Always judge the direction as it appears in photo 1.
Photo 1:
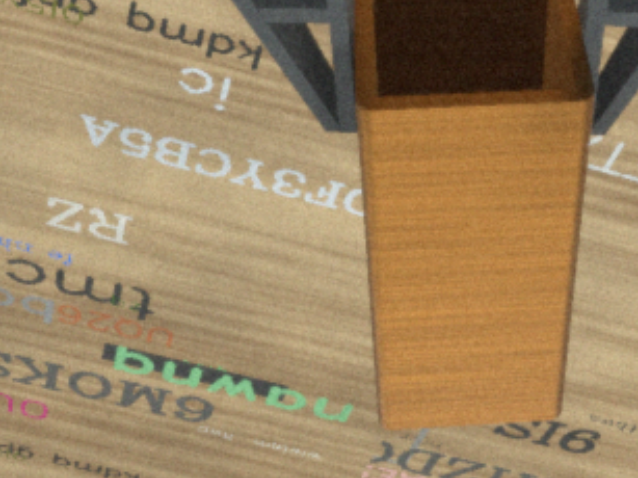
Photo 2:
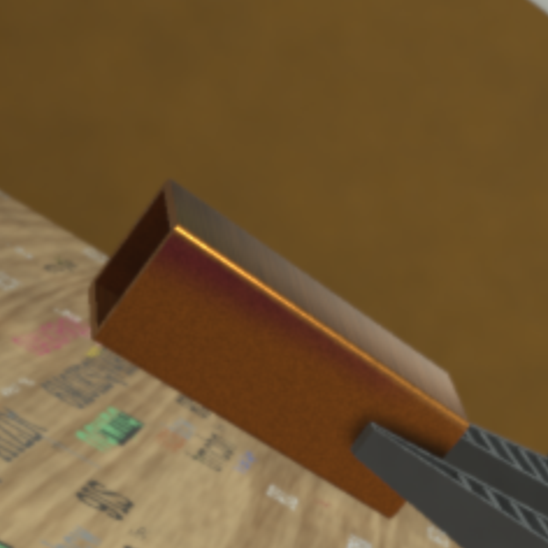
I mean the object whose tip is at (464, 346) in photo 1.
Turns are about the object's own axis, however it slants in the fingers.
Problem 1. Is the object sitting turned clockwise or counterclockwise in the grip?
counterclockwise
